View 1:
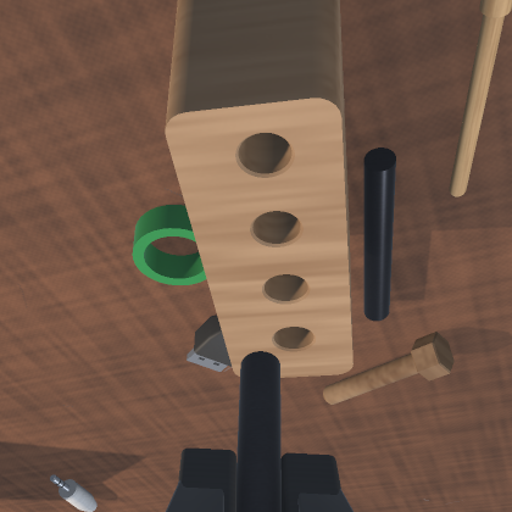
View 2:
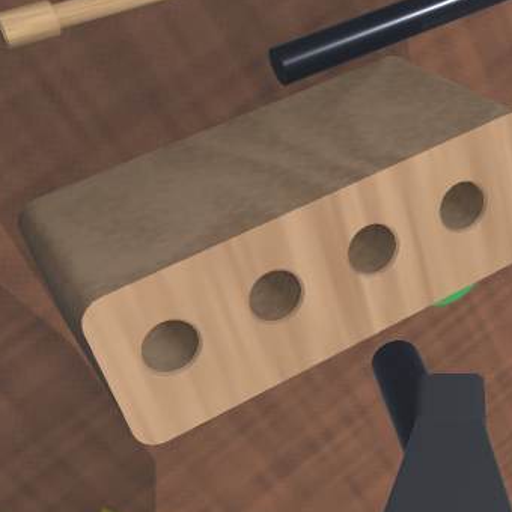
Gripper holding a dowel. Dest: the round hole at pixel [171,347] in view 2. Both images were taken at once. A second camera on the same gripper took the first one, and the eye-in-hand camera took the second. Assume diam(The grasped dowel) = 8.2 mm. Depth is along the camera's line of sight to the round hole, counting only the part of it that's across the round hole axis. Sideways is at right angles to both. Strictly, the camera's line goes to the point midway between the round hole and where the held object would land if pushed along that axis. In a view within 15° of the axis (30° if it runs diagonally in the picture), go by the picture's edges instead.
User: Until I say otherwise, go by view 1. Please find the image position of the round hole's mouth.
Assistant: (265, 155)

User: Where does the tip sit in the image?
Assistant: (260, 366)

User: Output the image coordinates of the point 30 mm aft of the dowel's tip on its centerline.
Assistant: (258, 476)

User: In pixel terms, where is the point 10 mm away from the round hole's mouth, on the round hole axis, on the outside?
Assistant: (263, 196)

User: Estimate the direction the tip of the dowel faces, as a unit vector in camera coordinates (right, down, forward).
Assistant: [0.05, -0.75, 0.66]

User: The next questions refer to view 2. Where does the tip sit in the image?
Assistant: (395, 361)

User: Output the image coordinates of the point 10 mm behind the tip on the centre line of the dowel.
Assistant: (409, 394)

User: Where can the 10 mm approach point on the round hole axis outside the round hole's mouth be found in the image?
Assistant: (190, 373)

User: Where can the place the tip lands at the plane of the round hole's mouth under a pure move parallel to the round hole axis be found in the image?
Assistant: (321, 294)

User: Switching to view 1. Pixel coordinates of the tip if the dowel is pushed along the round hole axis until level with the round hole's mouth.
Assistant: (263, 256)

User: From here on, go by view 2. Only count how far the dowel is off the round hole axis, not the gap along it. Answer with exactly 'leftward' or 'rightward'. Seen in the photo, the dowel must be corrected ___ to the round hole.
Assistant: leftward

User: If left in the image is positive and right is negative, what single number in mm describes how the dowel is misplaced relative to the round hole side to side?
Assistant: -26 mm

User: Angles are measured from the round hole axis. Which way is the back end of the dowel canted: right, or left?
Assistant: It's canted left.

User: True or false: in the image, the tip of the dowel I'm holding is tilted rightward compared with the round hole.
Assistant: True

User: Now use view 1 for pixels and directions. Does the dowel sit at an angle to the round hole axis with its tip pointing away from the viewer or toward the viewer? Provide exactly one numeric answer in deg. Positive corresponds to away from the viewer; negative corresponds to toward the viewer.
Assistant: 17
